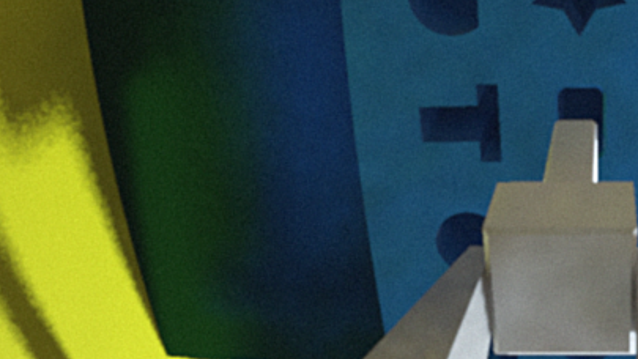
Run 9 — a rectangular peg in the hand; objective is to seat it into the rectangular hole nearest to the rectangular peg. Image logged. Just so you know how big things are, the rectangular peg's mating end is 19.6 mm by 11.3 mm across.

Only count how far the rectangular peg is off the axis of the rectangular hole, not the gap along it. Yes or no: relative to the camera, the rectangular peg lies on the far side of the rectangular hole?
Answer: No
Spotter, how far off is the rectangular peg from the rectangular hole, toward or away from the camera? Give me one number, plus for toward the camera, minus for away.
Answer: +0.9 mm
